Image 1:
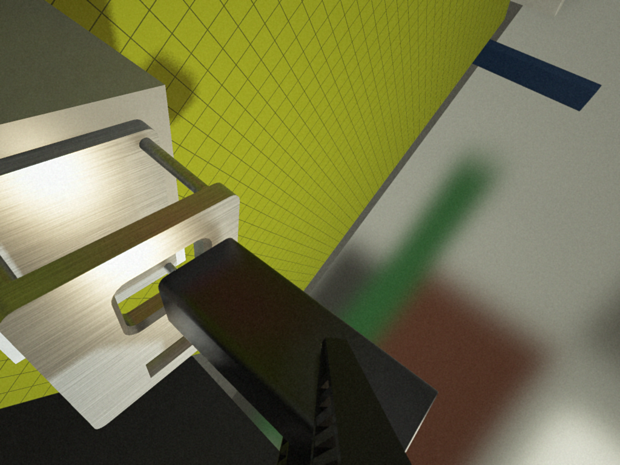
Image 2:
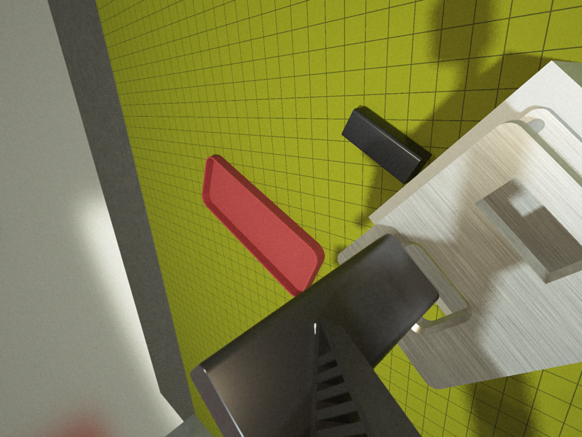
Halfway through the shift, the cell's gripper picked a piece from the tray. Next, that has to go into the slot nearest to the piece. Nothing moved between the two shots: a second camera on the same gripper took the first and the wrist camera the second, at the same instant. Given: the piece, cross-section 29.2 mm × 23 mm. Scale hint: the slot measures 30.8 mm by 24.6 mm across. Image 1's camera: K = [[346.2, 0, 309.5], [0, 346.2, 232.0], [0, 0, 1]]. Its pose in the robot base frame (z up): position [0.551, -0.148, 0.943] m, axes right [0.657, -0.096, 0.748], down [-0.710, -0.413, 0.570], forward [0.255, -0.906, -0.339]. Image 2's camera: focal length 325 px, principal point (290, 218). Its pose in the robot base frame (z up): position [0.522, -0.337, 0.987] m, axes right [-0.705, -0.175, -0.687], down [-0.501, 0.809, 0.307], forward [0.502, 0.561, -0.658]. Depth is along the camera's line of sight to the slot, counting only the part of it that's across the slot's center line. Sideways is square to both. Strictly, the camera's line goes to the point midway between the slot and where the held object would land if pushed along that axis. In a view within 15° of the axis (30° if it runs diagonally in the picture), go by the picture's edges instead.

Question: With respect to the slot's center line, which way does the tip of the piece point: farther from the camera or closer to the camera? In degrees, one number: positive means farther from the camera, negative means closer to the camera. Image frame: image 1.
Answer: 6.5
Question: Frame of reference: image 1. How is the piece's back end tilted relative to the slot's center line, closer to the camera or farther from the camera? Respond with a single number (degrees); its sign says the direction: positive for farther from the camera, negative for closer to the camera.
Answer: -6.5
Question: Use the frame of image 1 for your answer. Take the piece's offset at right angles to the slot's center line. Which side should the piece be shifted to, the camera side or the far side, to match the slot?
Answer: The camera side, 3 mm.
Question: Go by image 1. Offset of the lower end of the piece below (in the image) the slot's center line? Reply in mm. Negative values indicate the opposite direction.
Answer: -9
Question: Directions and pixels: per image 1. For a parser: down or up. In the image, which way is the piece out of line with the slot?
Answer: up
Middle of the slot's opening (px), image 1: (169, 286)
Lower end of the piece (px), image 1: (201, 279)
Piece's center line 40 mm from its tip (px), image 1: (288, 354)
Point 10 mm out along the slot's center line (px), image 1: (188, 306)
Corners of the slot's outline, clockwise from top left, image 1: (115, 293), (206, 239), (208, 281), (131, 334)
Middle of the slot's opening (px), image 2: (416, 289)
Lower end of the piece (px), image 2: (395, 274)
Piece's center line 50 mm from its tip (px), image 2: (302, 353)
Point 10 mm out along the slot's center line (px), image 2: (404, 302)
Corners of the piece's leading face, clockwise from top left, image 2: (356, 255), (389, 230), (443, 297), (401, 314)
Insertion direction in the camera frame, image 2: [0.69, -0.31, 0.66]
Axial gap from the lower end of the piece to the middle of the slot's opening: 4 mm
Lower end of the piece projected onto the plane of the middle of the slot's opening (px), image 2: (400, 269)
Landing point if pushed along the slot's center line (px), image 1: (193, 271)
